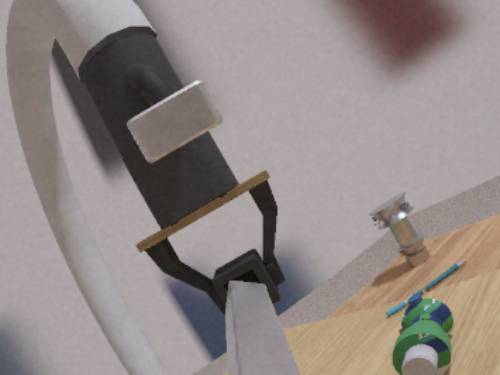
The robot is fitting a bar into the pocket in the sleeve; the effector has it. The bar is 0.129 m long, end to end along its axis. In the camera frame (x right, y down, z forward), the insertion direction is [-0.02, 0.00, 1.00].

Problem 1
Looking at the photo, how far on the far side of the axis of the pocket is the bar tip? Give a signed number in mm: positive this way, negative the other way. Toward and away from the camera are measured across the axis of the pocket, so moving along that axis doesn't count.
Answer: -1.8

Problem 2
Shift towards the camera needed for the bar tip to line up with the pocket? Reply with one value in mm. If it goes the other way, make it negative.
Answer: -1.8

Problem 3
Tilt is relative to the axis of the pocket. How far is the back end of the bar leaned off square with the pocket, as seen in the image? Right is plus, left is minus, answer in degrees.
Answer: 3.8°

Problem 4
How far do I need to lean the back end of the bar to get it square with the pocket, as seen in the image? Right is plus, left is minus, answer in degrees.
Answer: -3.8°

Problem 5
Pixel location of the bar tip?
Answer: x=245, y=299

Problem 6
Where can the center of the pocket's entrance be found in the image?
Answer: x=246, y=291

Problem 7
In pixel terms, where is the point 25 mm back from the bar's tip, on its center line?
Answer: x=248, y=315

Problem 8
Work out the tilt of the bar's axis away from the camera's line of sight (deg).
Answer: 18.6

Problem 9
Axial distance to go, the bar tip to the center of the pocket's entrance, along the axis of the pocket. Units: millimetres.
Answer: Unclear from this far: probably 18 to 44 mm. A closer look would help.

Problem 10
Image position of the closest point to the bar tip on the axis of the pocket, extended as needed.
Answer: x=246, y=302

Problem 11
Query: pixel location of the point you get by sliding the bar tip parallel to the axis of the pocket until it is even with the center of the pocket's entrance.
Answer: x=245, y=288
